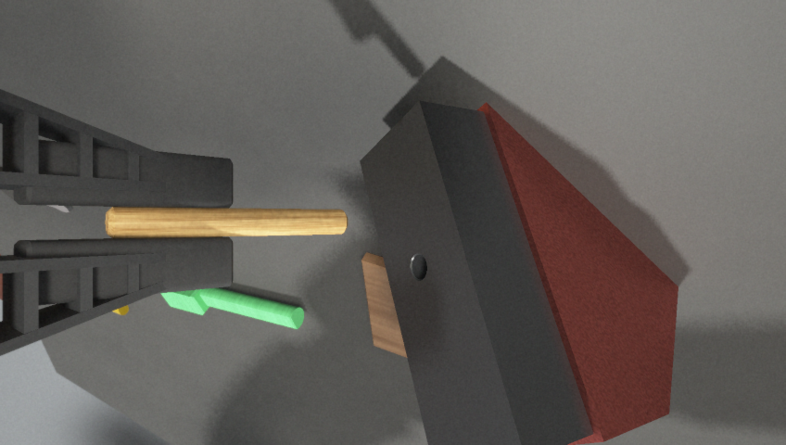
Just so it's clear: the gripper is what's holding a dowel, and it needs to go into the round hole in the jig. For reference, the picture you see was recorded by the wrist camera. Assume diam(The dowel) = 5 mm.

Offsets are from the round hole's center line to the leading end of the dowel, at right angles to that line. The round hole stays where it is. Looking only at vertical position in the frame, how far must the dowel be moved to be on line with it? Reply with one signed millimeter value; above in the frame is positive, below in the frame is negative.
-10 mm
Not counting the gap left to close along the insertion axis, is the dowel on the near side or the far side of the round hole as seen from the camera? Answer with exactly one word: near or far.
far
